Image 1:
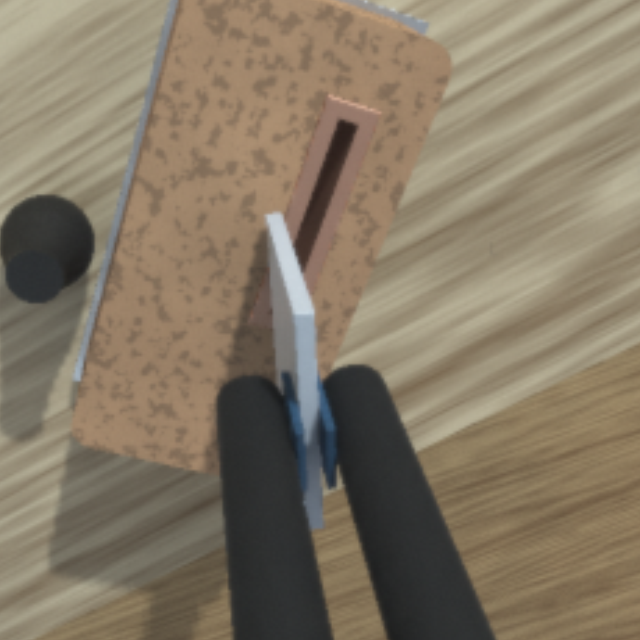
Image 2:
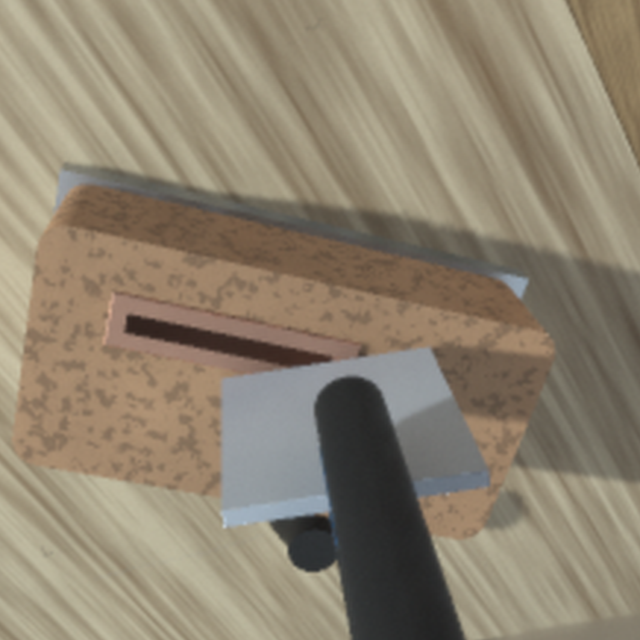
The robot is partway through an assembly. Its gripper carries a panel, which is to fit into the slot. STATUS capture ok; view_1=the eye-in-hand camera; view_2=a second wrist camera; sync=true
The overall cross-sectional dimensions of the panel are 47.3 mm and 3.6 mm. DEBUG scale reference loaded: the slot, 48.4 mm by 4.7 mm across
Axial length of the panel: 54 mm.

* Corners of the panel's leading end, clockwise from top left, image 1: (265, 213), (281, 212), (292, 392), (277, 394)
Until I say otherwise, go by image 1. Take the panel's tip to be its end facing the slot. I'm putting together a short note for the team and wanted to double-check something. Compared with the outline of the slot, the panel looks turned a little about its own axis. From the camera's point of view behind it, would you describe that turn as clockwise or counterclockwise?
Counterclockwise
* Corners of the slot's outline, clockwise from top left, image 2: (127, 313), (340, 358), (335, 376), (123, 333)
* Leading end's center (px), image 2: (326, 369)
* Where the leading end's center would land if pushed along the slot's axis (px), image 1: (278, 306)
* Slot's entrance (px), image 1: (311, 224)
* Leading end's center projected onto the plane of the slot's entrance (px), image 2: (326, 367)
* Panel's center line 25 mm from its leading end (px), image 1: (291, 357)
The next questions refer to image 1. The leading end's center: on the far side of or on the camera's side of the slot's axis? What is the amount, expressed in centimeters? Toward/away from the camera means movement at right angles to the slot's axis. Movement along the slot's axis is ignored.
1.71 cm to the far side
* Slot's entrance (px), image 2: (234, 345)
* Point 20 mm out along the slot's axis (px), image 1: (324, 255)
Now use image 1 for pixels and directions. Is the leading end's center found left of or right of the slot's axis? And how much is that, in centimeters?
1.31 cm left
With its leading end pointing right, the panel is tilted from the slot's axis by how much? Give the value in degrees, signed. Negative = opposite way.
0
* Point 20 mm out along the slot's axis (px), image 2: (234, 385)
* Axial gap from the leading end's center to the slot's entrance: 0.12 cm
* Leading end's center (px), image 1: (279, 308)
